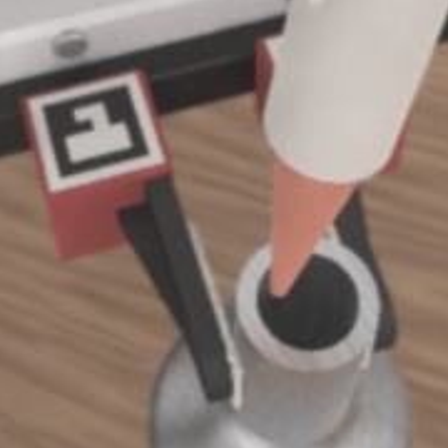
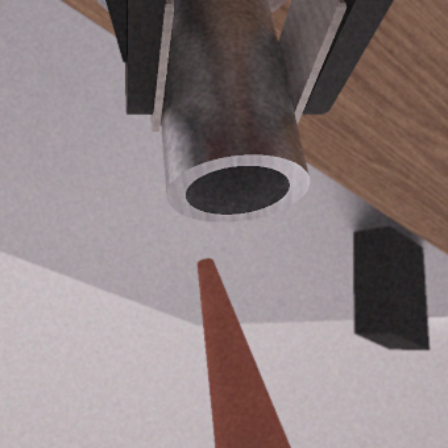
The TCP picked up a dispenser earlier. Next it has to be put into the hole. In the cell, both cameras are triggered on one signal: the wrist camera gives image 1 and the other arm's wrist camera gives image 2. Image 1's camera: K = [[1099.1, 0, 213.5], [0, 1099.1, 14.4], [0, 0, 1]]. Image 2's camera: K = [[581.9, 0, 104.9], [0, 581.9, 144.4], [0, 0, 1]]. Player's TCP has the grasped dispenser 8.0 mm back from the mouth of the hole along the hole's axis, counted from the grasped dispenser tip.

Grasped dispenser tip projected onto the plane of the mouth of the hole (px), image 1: (273, 317)
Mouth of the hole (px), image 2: (236, 191)
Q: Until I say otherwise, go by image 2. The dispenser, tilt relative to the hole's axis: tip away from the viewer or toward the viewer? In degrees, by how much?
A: Away, 2 deg
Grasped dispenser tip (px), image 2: (205, 262)
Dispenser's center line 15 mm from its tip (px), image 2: (242, 412)
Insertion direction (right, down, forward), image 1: [-0.02, 0.60, 0.80]
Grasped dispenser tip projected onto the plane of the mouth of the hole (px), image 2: (197, 195)
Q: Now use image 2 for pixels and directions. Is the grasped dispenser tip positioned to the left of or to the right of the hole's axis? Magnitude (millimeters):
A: Left, 4.4 mm
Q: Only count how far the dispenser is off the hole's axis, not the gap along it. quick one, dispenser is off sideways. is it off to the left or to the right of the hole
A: to the left
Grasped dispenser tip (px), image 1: (278, 288)
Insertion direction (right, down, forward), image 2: [-0.01, -0.84, 0.54]
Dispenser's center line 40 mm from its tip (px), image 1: (357, 39)
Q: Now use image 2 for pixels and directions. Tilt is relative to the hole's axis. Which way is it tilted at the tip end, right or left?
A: left
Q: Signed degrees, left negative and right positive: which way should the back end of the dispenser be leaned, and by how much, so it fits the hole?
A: -7°
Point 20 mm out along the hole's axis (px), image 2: (265, 378)
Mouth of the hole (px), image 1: (307, 300)
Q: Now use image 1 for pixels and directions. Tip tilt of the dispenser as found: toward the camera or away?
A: As found, the tip is tilted 6° toward the camera.
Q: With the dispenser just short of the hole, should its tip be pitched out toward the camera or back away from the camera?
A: Back away from the camera
